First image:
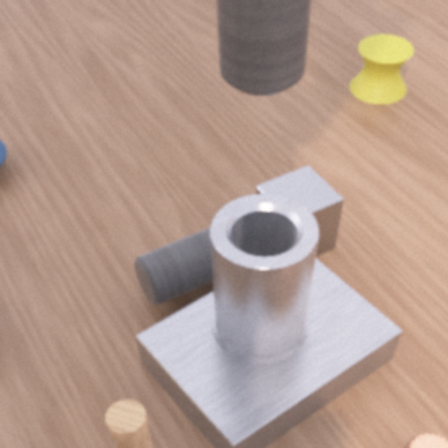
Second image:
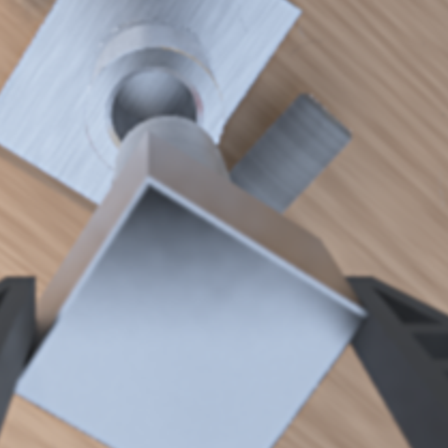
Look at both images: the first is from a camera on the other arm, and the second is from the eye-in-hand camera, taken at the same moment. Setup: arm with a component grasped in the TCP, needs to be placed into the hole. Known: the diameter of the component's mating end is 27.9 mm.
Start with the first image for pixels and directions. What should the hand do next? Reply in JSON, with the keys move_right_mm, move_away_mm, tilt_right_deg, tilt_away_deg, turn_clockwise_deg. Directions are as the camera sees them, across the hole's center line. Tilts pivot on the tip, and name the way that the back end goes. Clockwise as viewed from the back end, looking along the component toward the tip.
{"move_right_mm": 2.8, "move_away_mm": -0.4, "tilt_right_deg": 1, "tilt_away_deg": 4, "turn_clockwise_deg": 0}
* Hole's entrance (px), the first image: (264, 229)
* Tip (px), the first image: (262, 72)
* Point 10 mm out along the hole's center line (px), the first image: (265, 209)
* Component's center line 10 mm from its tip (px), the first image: (263, 40)
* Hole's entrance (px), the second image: (154, 116)
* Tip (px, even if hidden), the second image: (168, 167)
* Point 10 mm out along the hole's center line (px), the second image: (154, 123)
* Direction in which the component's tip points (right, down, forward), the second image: [0.00, -0.23, 0.97]
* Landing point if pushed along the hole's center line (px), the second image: (162, 115)
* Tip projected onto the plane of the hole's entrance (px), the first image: (257, 228)
